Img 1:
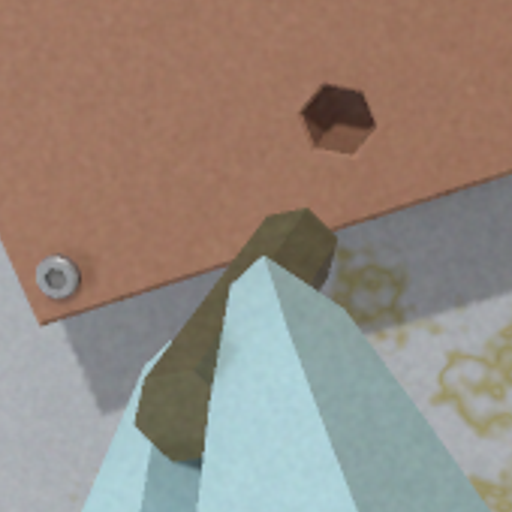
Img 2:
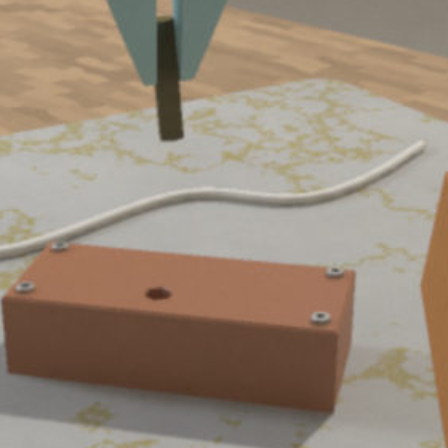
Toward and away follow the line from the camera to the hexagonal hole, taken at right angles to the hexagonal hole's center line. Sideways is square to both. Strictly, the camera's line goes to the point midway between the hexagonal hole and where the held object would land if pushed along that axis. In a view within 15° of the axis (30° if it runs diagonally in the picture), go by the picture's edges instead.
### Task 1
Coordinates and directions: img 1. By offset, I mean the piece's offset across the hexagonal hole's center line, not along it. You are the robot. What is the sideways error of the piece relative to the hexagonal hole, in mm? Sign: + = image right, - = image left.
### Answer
+2.1 mm
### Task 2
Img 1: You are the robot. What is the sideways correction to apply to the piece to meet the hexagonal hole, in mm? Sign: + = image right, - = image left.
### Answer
-2.1 mm
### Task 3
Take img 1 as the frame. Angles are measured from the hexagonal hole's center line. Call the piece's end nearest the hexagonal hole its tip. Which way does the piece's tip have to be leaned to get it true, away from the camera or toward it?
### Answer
Away
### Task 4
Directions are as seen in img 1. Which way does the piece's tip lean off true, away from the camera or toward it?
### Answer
Toward
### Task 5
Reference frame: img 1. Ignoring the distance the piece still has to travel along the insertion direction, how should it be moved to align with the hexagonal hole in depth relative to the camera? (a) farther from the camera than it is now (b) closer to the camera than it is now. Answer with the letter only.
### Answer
a
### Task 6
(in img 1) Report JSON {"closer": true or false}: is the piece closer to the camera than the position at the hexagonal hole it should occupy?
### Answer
{"closer": true}
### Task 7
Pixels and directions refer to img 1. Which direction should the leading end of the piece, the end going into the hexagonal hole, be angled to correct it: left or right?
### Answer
left
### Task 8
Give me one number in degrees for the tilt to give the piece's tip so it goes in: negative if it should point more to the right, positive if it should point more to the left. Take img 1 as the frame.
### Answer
+3°
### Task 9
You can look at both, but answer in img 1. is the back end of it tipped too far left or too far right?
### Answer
left
